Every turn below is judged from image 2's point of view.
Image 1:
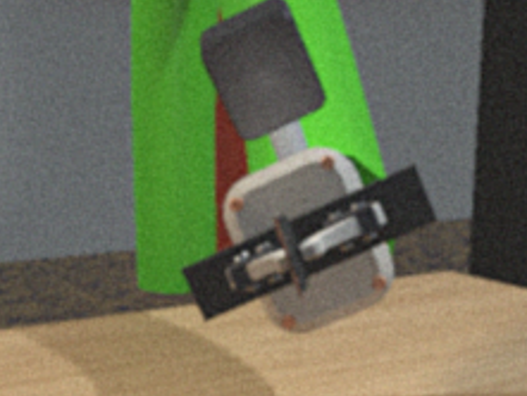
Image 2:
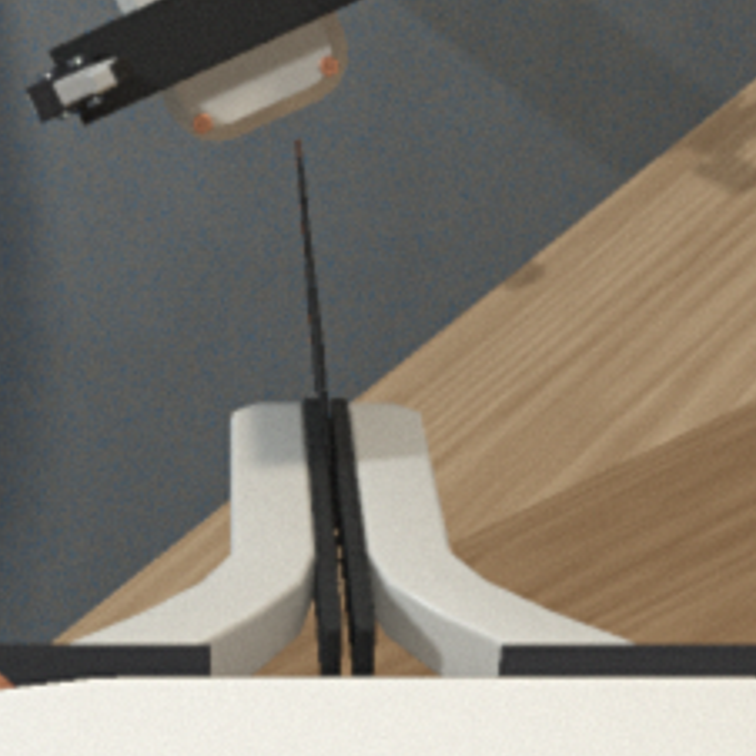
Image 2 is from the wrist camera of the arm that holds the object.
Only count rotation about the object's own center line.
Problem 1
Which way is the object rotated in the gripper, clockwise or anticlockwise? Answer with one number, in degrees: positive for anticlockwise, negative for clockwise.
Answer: 5
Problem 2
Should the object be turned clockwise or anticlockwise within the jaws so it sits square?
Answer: clockwise
